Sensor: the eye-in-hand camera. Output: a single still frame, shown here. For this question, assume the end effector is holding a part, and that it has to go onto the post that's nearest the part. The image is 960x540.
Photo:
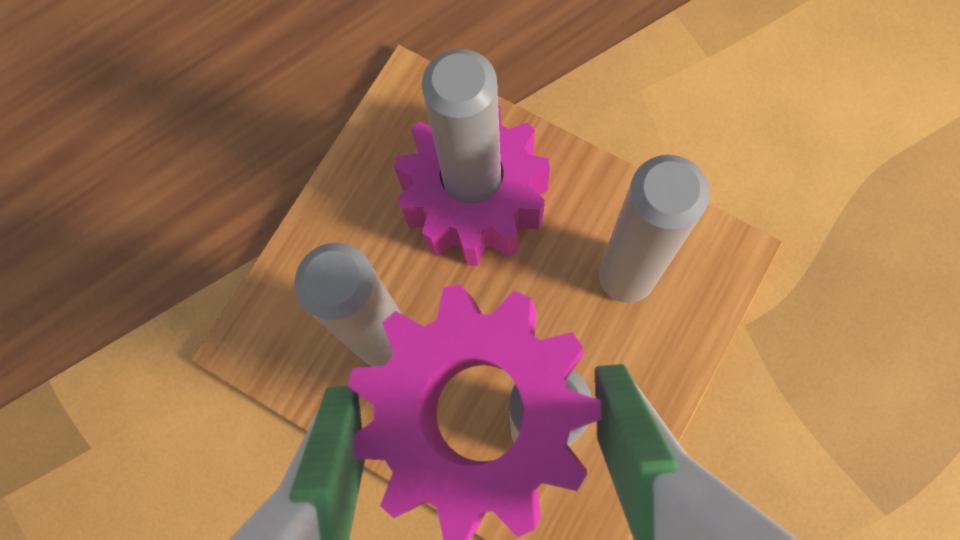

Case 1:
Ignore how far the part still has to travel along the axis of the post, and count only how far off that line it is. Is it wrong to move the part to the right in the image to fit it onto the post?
No
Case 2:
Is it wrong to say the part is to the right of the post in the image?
Yes
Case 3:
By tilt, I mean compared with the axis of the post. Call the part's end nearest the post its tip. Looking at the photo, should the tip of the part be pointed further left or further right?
It should be pointed further left.
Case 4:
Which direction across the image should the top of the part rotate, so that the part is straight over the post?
Right
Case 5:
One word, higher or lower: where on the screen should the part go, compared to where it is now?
higher
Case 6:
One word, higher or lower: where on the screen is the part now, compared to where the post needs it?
lower
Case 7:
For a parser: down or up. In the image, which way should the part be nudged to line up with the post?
up
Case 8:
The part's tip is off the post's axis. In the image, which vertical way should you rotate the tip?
Down
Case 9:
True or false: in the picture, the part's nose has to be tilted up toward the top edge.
False
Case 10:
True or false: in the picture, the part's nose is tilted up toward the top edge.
True
